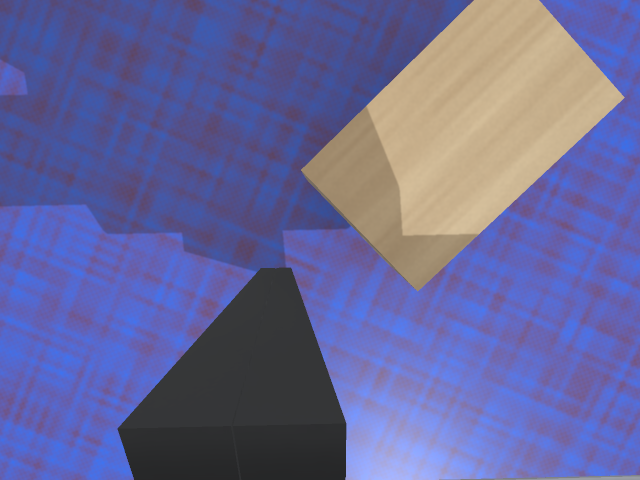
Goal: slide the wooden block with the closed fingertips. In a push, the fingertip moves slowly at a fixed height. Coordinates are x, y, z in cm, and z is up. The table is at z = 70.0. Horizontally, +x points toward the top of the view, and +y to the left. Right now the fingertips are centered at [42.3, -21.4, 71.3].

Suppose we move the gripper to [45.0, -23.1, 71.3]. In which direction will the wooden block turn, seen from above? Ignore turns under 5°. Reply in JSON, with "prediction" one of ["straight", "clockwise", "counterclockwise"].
{"prediction": "clockwise"}
